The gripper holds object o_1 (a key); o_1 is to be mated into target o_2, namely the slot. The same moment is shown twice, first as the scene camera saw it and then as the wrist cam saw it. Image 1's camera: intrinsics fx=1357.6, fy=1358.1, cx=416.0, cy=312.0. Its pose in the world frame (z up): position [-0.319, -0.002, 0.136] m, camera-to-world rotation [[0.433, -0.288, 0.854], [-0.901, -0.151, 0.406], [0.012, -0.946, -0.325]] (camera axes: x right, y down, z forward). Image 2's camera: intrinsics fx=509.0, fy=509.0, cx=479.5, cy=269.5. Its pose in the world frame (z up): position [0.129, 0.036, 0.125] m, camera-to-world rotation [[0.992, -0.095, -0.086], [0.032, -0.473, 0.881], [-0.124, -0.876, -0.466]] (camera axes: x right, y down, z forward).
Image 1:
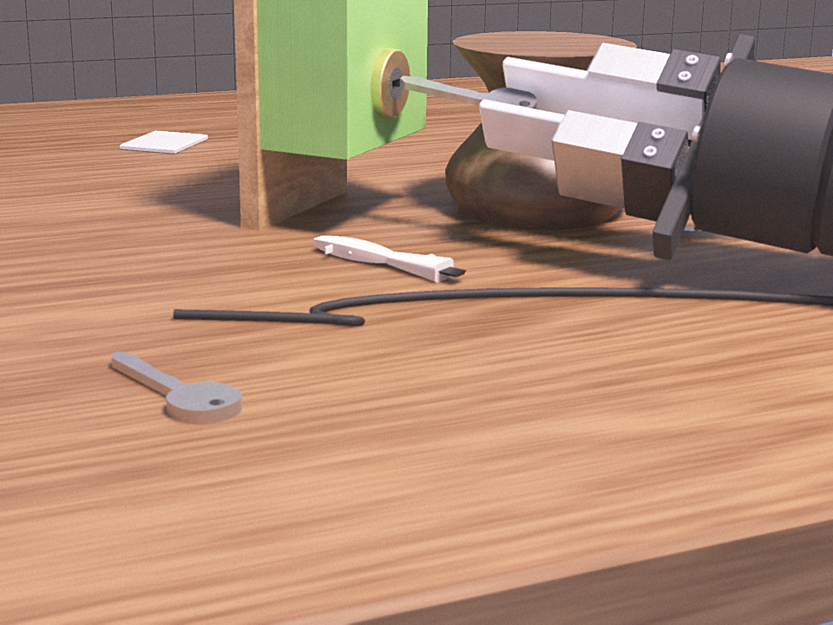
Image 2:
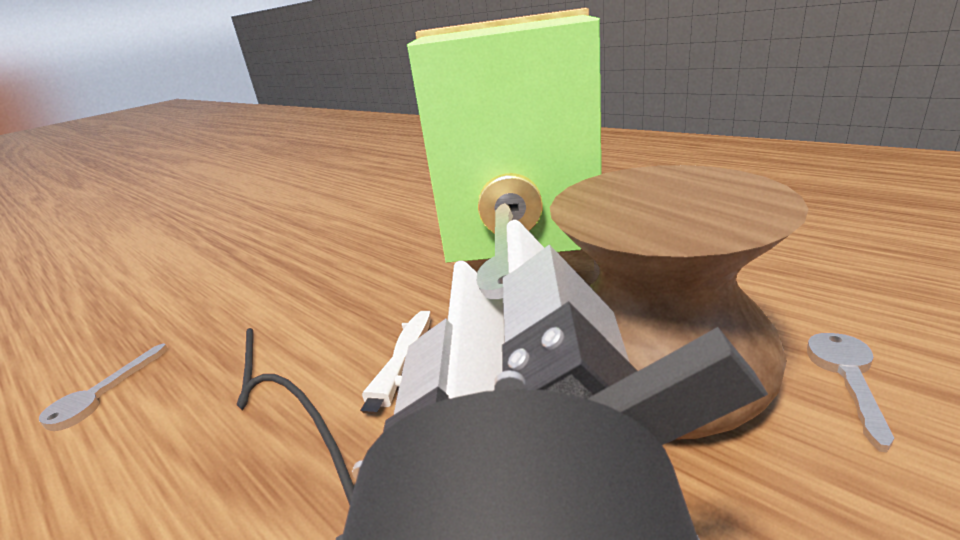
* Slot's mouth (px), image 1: x=396, y=83
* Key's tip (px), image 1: x=401, y=80
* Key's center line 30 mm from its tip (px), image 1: x=476, y=97
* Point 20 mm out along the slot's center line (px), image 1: x=445, y=88
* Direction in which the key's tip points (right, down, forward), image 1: [-0.89, -0.26, 0.37]
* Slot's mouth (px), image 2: x=510, y=207
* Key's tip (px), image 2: x=504, y=207
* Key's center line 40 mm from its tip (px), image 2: x=505, y=267
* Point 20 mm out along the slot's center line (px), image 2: x=511, y=228
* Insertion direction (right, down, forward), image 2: [0.03, -0.47, 0.88]
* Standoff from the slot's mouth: 3.3 mm
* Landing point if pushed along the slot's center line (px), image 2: x=504, y=204
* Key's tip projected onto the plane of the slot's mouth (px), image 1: x=393, y=79
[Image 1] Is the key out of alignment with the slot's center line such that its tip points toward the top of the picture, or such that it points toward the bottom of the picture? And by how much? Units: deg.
Up, 7°
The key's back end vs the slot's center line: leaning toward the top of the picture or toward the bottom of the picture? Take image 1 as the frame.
Down
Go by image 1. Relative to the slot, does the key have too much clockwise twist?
No.
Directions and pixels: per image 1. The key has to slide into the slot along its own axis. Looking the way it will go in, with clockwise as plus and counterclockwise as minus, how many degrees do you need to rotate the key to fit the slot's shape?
+17°
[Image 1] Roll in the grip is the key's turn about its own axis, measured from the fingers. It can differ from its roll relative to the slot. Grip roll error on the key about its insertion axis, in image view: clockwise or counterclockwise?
clockwise
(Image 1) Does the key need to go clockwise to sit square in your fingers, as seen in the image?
No
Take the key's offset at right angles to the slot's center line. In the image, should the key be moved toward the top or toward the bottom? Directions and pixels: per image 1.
Bottom
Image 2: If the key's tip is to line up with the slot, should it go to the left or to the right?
Right
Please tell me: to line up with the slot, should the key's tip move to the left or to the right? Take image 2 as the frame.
Right
